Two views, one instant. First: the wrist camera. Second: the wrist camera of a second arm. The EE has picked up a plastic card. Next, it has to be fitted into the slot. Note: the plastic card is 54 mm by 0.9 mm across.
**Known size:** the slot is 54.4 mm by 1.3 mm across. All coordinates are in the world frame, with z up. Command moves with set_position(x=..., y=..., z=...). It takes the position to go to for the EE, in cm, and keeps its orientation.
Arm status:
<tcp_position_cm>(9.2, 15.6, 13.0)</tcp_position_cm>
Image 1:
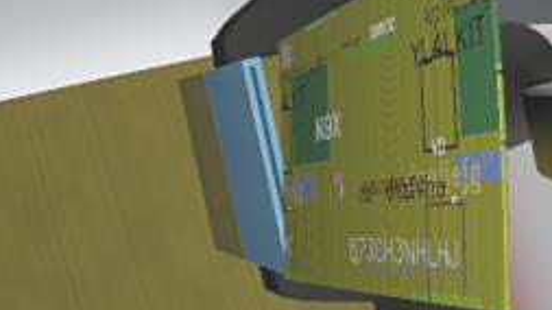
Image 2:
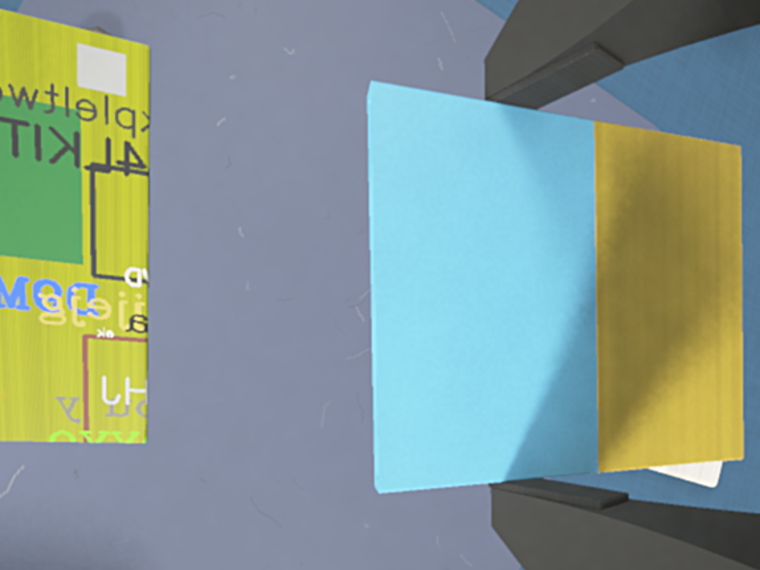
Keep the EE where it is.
set_position(x=9.2, y=15.6, z=13.0)
